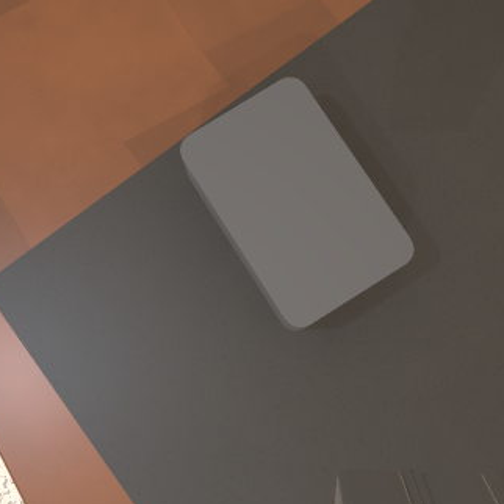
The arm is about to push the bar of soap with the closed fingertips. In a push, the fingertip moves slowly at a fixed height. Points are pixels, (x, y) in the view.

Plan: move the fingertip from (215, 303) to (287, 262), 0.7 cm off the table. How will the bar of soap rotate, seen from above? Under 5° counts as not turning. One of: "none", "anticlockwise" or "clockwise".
anticlockwise
